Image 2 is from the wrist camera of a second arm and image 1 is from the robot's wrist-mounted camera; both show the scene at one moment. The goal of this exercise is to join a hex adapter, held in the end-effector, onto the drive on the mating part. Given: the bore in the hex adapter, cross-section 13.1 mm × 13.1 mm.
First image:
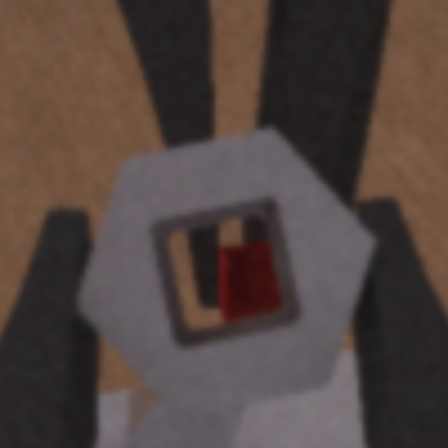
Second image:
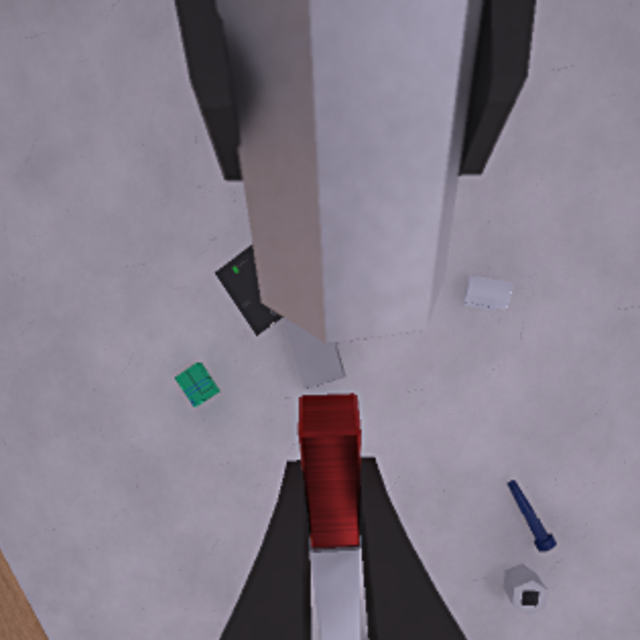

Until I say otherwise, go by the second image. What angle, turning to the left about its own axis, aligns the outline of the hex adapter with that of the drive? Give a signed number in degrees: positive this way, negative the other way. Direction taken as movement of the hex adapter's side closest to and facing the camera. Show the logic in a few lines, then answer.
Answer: Across its leading end, its midline runs from (267, 303) to (438, 281)
Matched to the drive, that would run from (267, 295) to (442, 289)
So it's rolled about 10° to the right
So: 10
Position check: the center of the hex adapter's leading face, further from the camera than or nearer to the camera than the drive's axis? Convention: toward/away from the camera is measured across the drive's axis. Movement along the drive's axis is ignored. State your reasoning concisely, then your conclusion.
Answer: Leading end at (355, 292), drive at (328, 411)
Gap along the axis ≈ 27.4 mm
Pushed straight on, it lands at (355, 416)
Its miss has a component of 5.7 px nearer to the camera
Scale that way ≈ 3.31 px/mm
Offset = 5.7 / 3.31 = 1.7 mm
So: Nearer
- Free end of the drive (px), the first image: (260, 283)
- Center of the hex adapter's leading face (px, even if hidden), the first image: (225, 272)
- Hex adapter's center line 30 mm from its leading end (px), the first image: (226, 272)
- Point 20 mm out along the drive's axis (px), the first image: (264, 284)
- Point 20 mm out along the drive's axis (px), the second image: (324, 326)
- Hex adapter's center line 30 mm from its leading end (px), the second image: (355, 58)
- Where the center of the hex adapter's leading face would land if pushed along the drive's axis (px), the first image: (225, 272)
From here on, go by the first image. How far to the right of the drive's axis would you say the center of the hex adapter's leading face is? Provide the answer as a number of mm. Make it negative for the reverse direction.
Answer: -5.4
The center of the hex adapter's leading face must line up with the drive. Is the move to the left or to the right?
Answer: Right
